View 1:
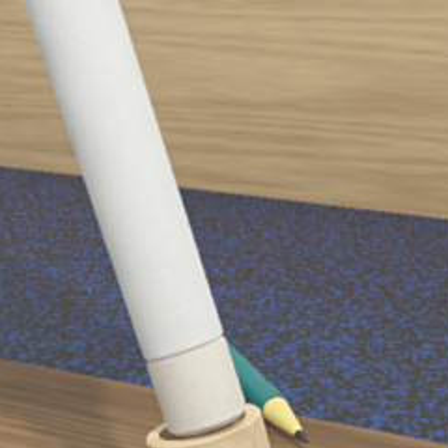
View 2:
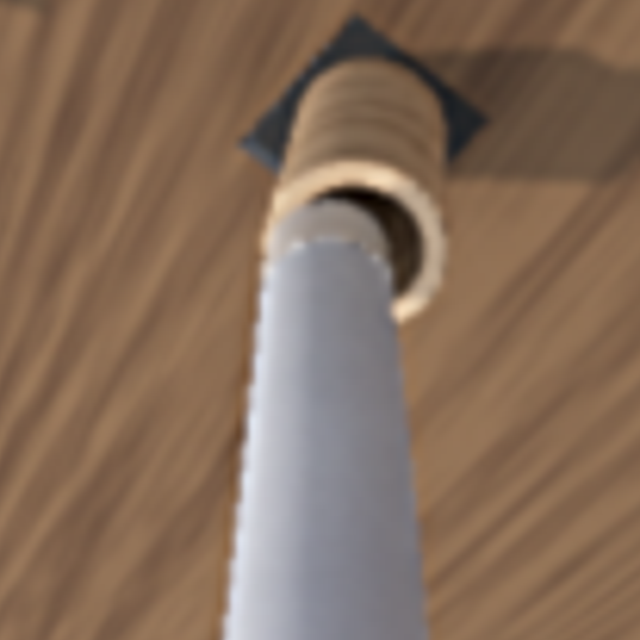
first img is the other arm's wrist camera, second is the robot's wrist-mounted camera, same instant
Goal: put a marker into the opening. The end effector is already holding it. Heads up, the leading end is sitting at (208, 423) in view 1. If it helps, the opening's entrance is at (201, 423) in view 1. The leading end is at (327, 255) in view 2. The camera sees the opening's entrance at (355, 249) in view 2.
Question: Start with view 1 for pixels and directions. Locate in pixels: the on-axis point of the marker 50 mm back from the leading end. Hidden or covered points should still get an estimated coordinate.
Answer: (116, 141)

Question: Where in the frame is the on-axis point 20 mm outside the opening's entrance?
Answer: (171, 317)

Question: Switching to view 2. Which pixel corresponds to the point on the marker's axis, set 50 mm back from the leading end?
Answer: (328, 458)

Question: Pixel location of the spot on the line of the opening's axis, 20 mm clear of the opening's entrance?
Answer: (346, 320)

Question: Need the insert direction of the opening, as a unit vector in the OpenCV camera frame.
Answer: [0.19, -0.53, 0.83]

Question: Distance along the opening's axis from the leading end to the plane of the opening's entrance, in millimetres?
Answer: 0.5 mm

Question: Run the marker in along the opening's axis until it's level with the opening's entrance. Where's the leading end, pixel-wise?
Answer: (327, 253)

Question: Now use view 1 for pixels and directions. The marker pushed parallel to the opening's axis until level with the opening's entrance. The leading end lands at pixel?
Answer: (209, 426)

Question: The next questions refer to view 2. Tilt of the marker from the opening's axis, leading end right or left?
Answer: Left

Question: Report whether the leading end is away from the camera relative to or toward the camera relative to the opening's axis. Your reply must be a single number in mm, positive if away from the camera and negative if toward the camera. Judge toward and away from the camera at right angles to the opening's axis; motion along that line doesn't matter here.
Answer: 1.1

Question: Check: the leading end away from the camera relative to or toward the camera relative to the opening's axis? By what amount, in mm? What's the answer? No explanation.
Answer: Away, 1.1 mm

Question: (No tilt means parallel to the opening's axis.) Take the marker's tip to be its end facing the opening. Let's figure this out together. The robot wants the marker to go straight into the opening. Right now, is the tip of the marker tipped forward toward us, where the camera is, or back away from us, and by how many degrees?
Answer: Back away from us, 2 degrees.

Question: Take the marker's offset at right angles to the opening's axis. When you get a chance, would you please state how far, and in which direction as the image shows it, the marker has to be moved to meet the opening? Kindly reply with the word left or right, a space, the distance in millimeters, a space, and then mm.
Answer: right 3.1 mm

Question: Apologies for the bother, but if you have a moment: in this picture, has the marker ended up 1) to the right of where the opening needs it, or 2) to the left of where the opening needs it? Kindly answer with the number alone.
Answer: 2
